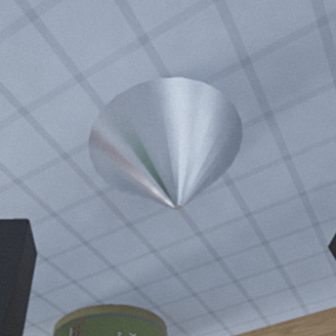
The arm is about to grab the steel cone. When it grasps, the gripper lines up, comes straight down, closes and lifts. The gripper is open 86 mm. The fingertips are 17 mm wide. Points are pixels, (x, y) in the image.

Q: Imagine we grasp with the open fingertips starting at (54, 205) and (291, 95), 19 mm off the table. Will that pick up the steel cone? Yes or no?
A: No
